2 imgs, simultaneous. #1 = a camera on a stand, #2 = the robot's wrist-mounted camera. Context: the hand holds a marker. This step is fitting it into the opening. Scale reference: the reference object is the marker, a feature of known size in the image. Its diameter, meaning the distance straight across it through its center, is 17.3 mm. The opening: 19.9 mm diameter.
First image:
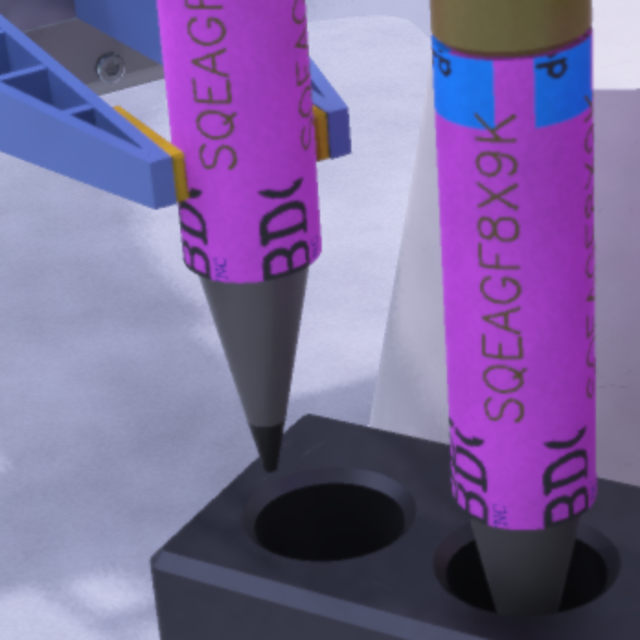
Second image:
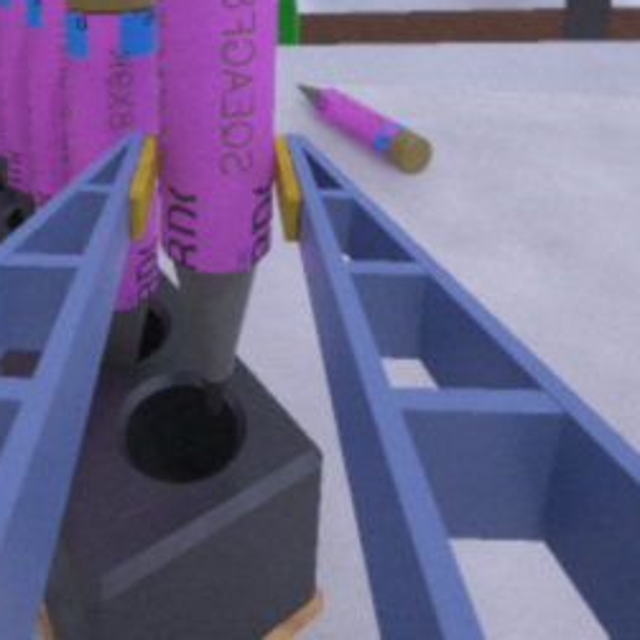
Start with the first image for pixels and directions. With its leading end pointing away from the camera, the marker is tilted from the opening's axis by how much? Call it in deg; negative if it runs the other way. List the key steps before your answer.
Leading end at (270, 469)
50 mm back along its center line: (240, 112)
If it were straight, that would be at (236, 113)
The difference has a component of 0.7 px further from the camera
At about 3.03 px/mm, that's 0.7 / 3.03 = 0.2 mm
Its back end leans asin(0.2 / 50) = 0° that way
=> 0
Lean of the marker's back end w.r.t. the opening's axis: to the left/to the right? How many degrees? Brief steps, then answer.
Leading end at (270, 469)
50 mm back along its center line: (240, 112)
If it were straight, that would be at (236, 113)
The difference has a component of 3.6 px to the right
At about 8.34 px/mm, that's 3.6 / 8.34 = 0.4 mm
Its back end leans asin(0.4 / 50) = 0° that way
=> 0°
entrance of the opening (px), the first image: (328, 512)
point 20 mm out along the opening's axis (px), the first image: (317, 380)
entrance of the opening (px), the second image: (181, 421)
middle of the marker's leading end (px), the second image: (215, 410)
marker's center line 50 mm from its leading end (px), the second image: (215, 125)
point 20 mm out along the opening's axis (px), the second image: (181, 321)
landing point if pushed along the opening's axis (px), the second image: (214, 443)
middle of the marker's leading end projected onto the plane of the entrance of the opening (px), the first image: (274, 511)
